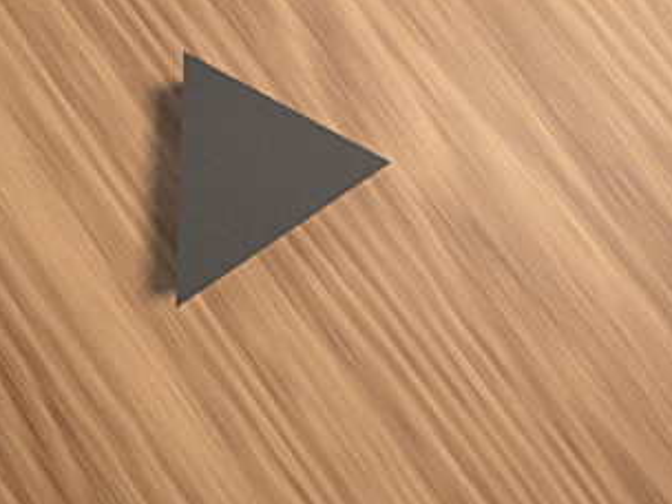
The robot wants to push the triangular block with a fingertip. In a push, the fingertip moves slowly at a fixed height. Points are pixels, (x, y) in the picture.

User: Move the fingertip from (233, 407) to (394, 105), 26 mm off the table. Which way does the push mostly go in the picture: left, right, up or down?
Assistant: up

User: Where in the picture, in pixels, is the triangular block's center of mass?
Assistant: (256, 174)

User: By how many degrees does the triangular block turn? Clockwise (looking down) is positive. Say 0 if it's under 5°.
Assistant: -21
